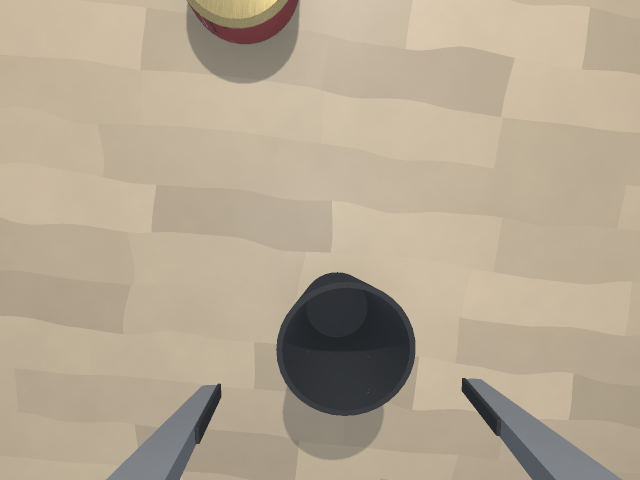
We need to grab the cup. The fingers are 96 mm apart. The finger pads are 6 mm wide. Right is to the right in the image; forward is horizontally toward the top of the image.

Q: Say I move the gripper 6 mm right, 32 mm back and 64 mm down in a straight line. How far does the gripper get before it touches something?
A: All the way
